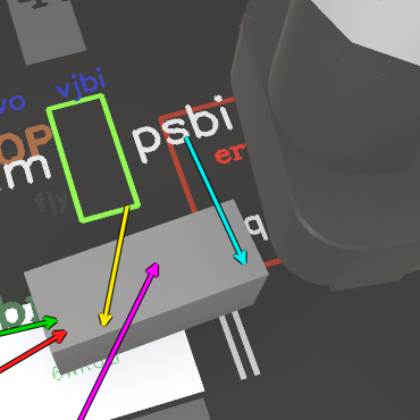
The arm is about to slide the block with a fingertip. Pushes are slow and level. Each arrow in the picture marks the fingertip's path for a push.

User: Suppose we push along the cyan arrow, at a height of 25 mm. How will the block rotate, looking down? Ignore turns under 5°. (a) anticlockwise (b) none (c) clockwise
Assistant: c
